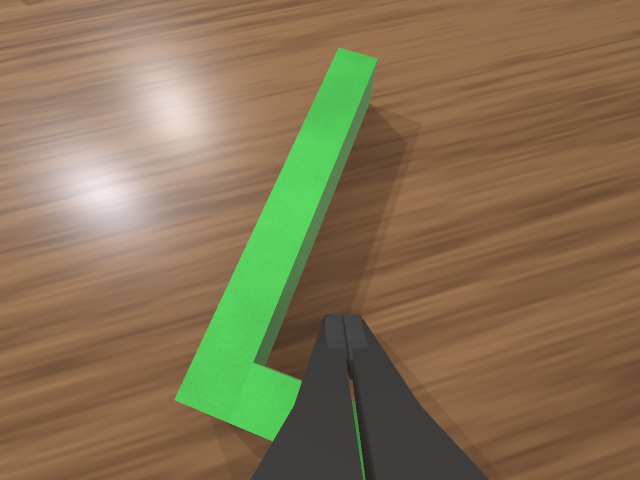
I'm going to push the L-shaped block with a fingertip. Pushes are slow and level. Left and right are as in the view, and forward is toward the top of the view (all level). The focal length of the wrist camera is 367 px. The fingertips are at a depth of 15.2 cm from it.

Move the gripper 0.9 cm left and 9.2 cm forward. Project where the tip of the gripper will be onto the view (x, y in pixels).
(320, 137)

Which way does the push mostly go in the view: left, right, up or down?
up

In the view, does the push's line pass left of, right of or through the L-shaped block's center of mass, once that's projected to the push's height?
Right of it

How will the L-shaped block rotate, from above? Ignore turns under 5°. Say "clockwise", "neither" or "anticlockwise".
anticlockwise
